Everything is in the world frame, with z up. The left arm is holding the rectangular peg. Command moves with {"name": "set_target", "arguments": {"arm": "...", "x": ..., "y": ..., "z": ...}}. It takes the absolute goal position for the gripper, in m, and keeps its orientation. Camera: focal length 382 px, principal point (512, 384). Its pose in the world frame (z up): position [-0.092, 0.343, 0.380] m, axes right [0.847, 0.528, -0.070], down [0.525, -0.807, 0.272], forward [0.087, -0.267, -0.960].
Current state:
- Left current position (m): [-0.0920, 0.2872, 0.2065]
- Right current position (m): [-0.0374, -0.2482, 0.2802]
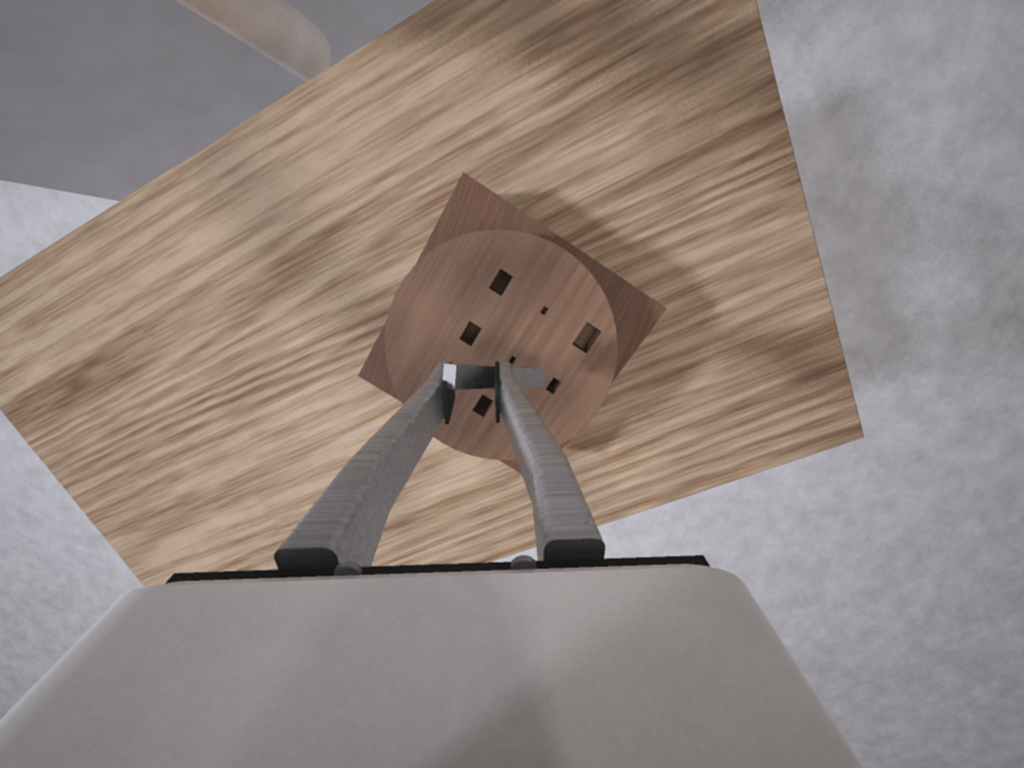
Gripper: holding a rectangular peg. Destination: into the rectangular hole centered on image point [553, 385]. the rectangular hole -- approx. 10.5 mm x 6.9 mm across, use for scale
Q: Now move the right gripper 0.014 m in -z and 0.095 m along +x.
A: {"name": "set_target", "arguments": {"arm": "right", "x": 0.0576, "y": -0.2482, "z": 0.2662}}

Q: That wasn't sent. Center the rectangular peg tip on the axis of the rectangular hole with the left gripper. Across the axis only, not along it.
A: {"name": "set_target", "arguments": {"arm": "left", "x": -0.0751, "y": 0.2782, "z": 0.2065}}
